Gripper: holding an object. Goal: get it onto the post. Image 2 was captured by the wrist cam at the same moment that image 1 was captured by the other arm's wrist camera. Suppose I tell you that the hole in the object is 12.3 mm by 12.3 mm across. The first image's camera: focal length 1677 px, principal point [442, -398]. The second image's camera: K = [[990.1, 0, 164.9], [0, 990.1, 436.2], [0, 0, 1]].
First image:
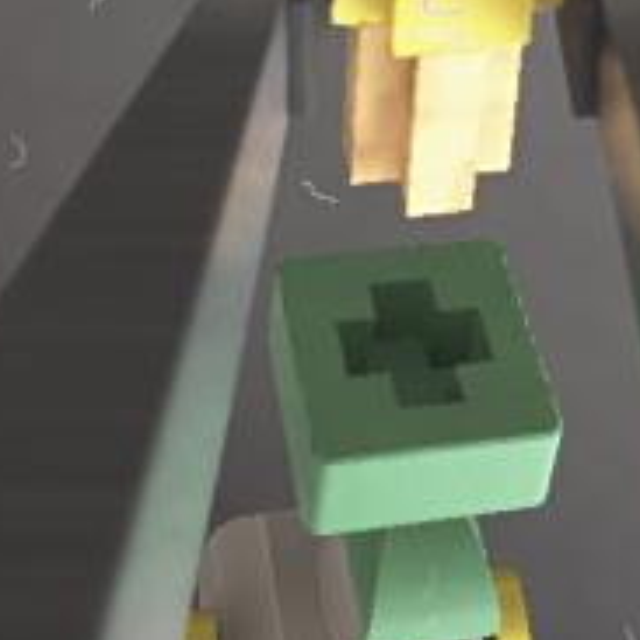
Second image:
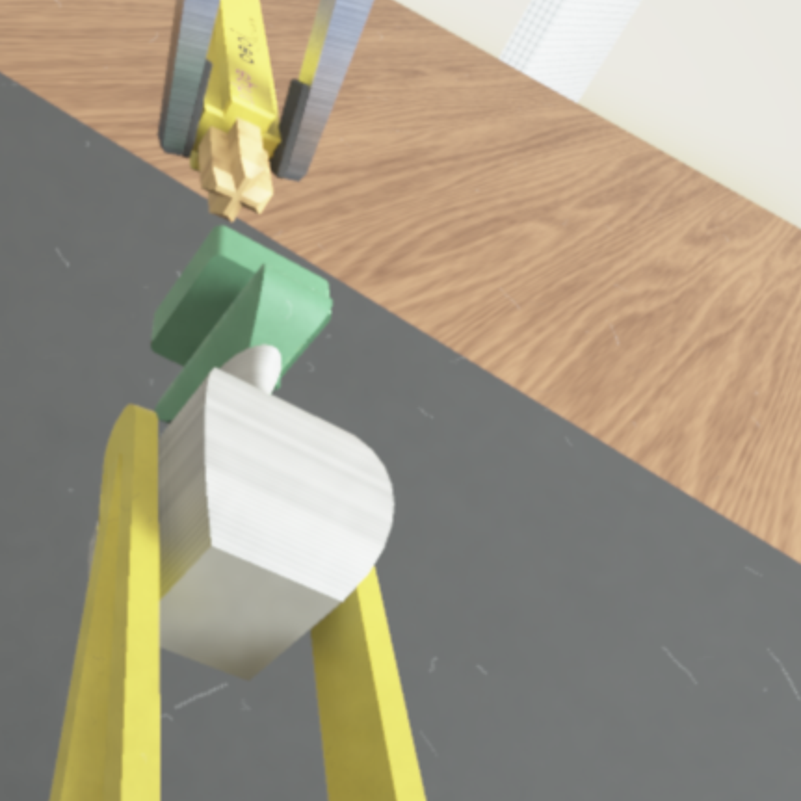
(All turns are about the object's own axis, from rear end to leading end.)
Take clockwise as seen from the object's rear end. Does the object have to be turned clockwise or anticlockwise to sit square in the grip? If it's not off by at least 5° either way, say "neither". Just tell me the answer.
neither
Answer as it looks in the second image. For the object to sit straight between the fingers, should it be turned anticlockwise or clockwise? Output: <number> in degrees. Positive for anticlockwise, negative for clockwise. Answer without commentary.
3
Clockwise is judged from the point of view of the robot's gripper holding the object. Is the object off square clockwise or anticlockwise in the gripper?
clockwise
